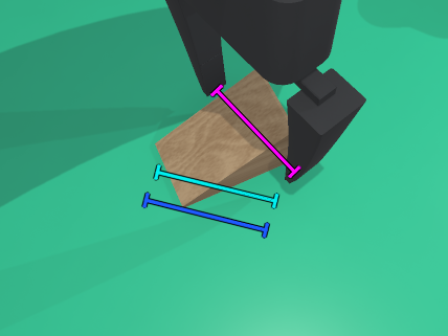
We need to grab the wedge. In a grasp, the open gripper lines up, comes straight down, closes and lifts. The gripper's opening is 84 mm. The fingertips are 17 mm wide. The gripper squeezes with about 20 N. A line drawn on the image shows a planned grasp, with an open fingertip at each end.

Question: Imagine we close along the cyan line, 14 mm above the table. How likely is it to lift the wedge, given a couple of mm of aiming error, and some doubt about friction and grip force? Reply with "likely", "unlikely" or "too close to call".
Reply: unlikely
